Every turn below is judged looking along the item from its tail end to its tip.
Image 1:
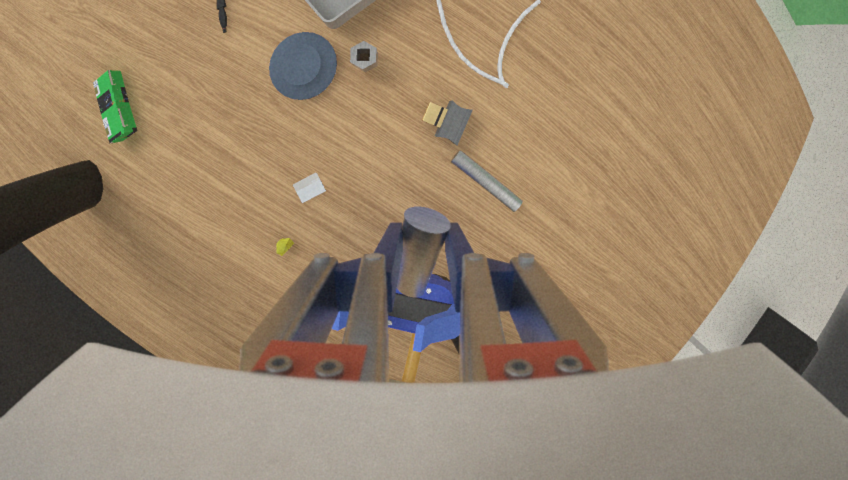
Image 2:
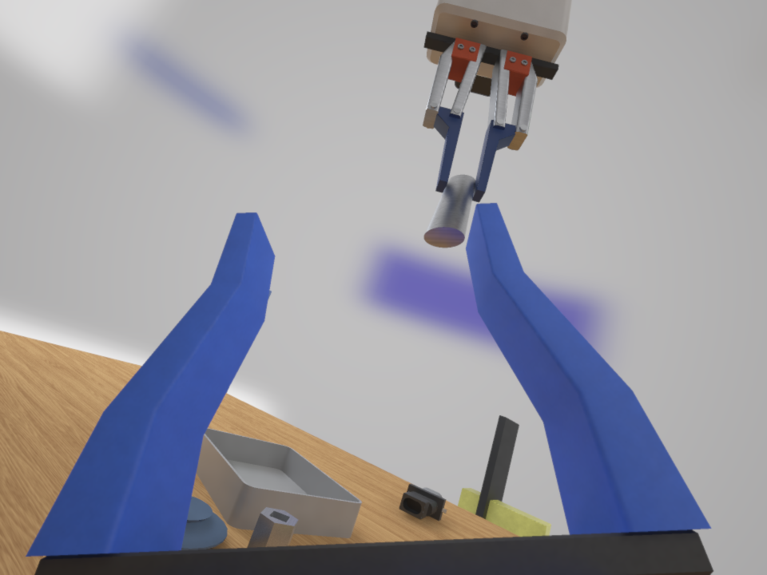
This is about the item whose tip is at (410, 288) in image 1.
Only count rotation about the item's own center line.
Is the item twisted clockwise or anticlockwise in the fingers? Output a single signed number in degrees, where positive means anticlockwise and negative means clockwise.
-18
